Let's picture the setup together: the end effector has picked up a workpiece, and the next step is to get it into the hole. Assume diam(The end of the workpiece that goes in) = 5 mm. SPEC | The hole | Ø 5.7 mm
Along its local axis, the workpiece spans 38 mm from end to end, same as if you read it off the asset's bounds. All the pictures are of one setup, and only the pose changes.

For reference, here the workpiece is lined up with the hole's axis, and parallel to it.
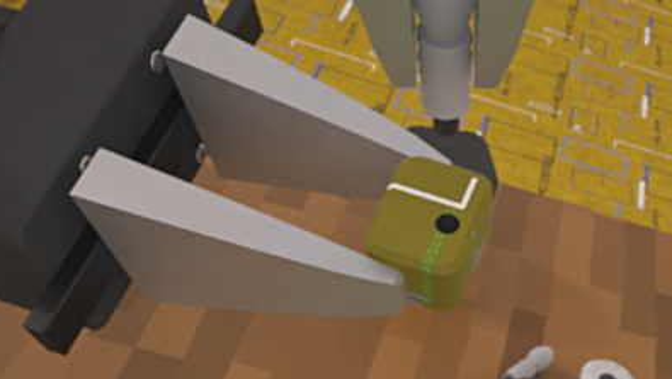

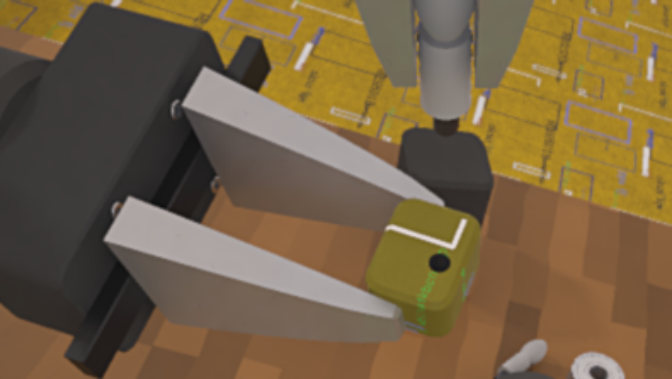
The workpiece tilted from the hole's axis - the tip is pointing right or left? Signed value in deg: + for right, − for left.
-1

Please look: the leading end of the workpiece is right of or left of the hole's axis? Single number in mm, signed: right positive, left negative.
2.5
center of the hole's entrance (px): [439, 262]

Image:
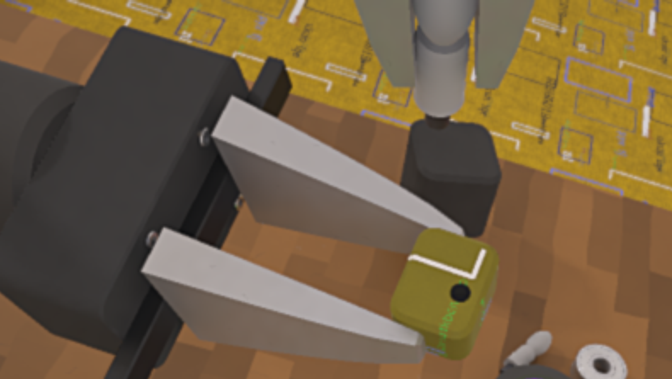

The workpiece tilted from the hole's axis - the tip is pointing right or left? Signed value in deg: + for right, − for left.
-4

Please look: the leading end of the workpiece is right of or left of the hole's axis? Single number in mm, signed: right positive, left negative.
-4.9
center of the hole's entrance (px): [460, 292]

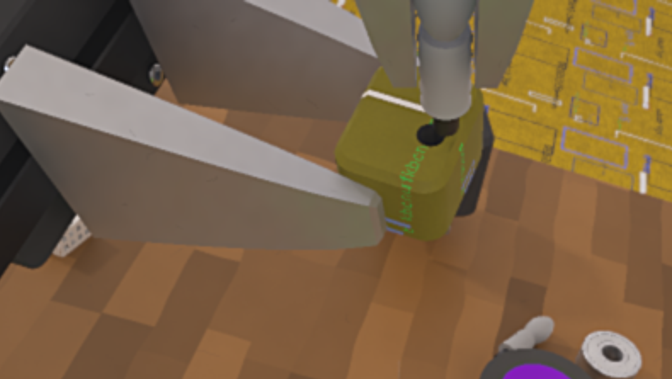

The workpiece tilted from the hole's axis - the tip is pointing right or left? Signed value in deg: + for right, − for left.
0

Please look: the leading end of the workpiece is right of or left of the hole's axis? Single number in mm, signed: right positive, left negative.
3.0
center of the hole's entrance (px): [430, 135]

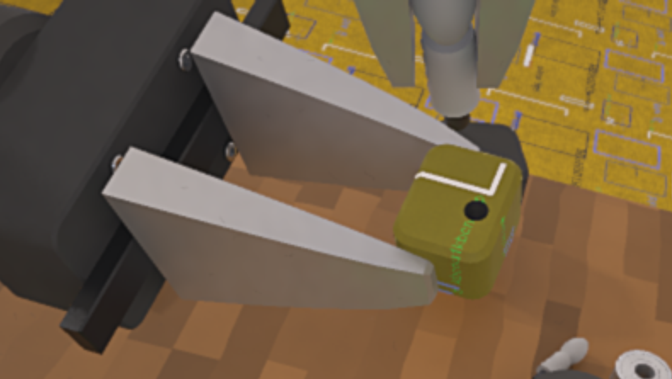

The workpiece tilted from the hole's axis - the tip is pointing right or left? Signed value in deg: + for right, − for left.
2

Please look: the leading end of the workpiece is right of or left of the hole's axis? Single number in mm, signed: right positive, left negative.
-2.9
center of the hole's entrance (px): [476, 210]

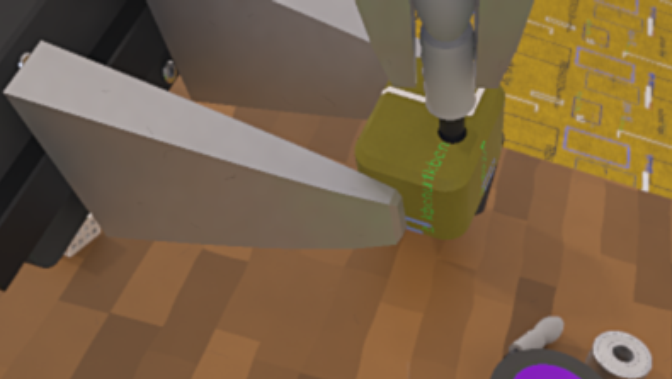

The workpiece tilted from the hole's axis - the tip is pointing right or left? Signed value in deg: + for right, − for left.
2

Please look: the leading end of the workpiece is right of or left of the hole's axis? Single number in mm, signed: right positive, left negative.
0.0
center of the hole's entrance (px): [452, 132]

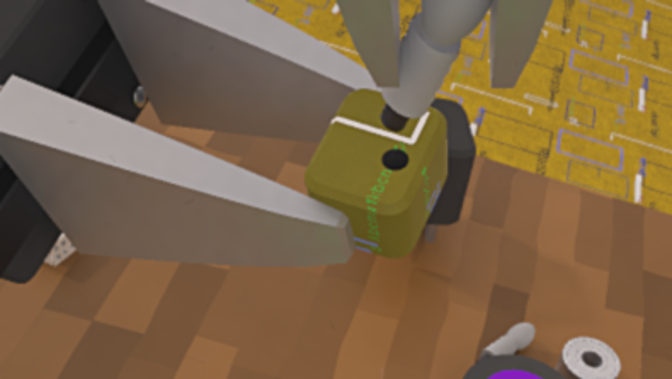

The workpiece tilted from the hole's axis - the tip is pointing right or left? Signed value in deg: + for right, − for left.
-25

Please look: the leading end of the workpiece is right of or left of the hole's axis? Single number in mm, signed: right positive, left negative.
0.2
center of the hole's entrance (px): [395, 159]

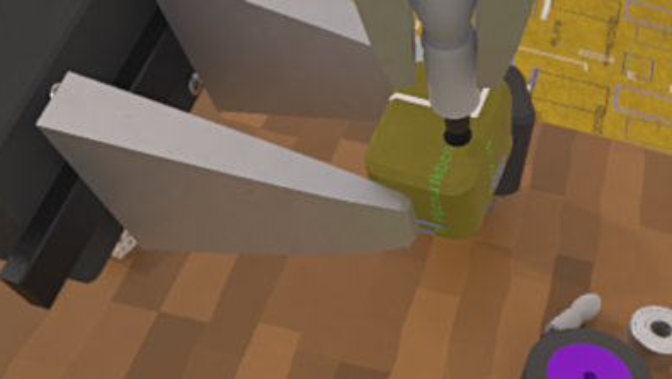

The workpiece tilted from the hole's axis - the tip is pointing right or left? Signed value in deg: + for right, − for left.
0

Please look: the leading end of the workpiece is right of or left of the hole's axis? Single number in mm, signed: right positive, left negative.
0.2
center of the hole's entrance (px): [457, 135]
